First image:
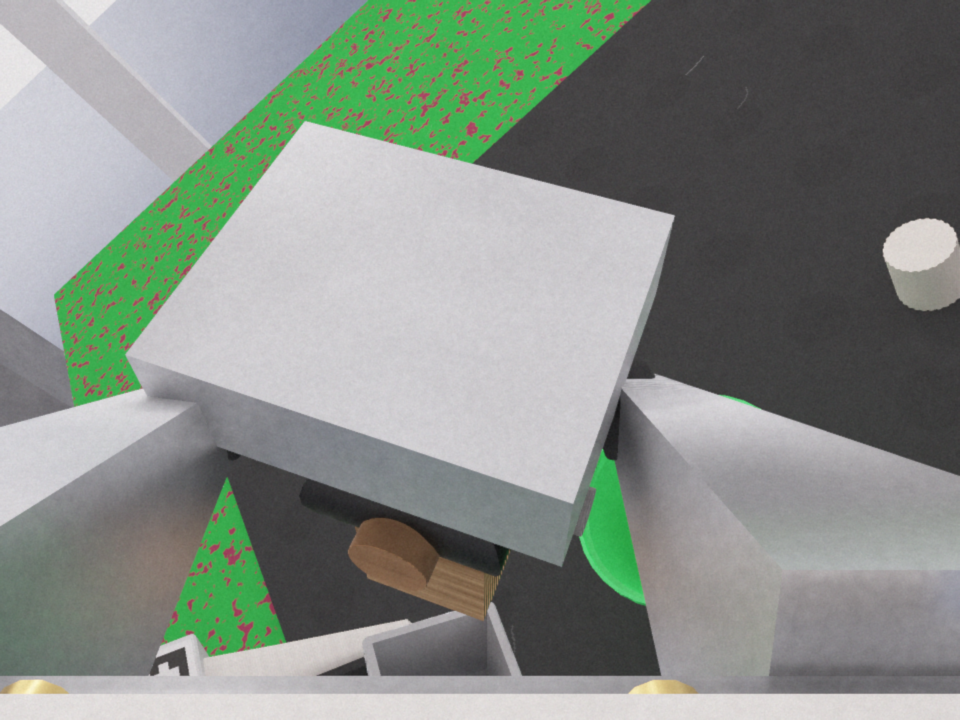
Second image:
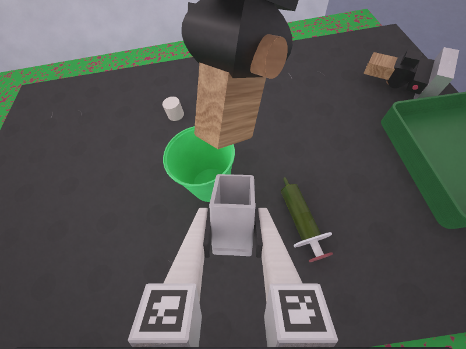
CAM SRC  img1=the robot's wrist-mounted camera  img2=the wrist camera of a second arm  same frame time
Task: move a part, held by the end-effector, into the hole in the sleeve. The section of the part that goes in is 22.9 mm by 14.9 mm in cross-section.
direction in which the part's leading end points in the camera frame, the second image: [-0.17, 0.82, 0.54]

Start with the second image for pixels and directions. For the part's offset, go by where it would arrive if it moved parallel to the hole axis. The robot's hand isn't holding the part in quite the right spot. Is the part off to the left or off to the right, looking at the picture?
It's off to the left.

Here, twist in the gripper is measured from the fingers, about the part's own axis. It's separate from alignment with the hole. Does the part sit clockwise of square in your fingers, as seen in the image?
Yes

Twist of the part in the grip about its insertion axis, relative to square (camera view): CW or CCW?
CW
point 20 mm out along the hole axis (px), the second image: [234, 152]
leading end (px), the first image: [440, 566]
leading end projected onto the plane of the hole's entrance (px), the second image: [224, 186]
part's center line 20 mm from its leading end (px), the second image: [231, 92]
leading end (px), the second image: [224, 137]
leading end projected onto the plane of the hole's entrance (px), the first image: [445, 638]

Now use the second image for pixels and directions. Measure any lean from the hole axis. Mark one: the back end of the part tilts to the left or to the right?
right

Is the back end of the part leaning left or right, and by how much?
Right, 9.2°
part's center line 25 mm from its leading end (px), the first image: [435, 503]
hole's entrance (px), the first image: [441, 661]

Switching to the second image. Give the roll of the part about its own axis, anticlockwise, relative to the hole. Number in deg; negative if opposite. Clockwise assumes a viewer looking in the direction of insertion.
-38.9
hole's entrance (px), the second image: [233, 188]
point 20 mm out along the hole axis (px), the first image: [437, 609]

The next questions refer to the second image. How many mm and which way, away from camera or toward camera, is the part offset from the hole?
2 mm away from the camera.

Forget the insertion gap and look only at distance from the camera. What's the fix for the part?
Move it toward the camera.
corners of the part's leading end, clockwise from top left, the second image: [195, 135], [229, 127], [250, 138], [217, 149]

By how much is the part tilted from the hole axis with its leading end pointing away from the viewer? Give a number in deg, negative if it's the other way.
3.2

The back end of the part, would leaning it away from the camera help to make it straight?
Yes

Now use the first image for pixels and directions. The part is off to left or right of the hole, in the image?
Right

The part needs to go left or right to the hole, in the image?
Left
